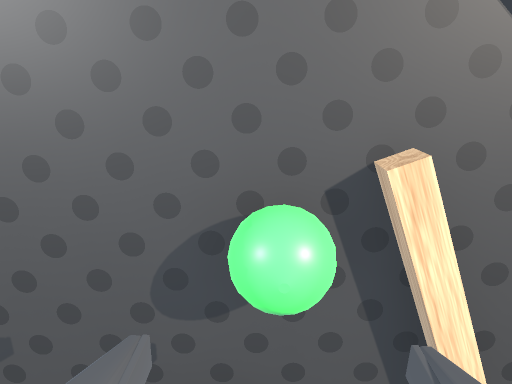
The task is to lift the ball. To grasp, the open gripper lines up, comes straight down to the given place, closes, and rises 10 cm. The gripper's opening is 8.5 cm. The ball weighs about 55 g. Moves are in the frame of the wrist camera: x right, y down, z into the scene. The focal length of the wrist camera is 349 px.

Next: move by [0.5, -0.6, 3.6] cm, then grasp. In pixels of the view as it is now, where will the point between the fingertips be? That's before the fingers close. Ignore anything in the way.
[283, 301]

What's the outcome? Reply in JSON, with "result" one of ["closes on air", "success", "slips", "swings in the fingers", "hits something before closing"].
{"result": "closes on air"}

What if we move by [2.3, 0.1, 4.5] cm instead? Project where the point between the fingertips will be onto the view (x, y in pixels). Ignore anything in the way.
[321, 312]

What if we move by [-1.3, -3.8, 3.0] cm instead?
[242, 231]

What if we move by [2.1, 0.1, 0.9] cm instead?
[334, 345]
